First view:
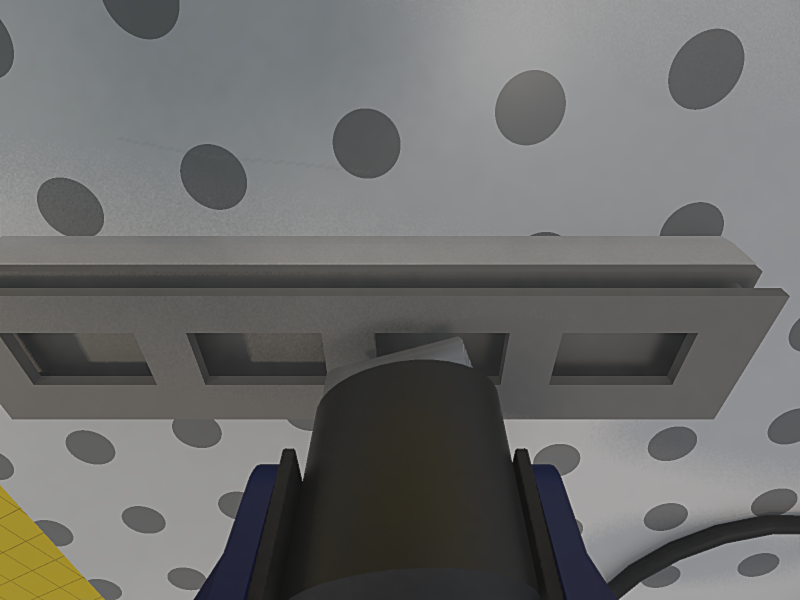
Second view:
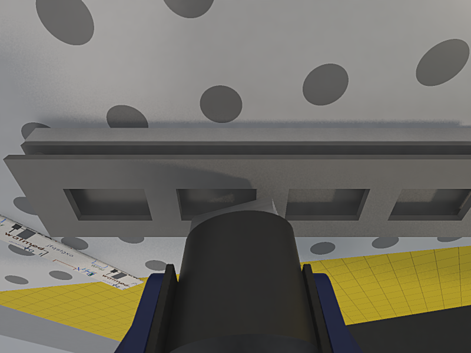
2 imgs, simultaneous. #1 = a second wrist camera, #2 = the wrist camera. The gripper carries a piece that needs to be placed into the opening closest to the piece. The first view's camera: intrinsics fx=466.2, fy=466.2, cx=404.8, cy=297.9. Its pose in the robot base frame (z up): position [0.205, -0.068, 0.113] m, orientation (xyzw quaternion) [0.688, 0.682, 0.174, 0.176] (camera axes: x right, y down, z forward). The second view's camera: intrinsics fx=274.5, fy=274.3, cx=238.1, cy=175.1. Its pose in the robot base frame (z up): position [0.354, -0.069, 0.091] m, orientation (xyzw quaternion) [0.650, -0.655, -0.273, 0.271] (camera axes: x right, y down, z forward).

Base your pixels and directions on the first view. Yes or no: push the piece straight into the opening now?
No. Roll the piece 20° clockwise, as seen from its rear end. Move the piece 8.1 mm right and 1.9 mm away from the camera. Then push it straight in.
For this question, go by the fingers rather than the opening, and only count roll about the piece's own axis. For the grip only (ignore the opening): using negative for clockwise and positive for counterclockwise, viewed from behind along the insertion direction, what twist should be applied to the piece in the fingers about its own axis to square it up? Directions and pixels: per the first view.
-20°
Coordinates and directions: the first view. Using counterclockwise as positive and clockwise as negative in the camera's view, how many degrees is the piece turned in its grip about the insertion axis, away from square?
+20°
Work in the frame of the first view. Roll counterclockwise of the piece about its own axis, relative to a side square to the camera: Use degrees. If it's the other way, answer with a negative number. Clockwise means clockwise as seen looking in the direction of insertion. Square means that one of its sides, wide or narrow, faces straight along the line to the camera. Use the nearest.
20
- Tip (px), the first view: (405, 377)
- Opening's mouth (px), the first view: (440, 360)
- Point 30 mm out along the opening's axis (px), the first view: (450, 476)
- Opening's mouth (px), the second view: (217, 205)
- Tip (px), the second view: (238, 220)
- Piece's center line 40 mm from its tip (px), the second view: (238, 335)
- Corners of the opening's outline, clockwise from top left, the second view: (175, 188), (257, 188), (255, 220), (181, 220)
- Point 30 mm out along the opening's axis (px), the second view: (211, 273)
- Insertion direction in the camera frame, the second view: [0.00, -0.60, 0.80]
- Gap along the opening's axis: 6.9 mm
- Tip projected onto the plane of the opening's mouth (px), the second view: (238, 208)
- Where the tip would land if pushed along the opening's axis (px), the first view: (405, 355)
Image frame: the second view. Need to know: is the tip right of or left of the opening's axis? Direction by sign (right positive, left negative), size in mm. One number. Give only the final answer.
8.3
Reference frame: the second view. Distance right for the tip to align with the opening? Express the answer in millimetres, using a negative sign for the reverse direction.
-8.3
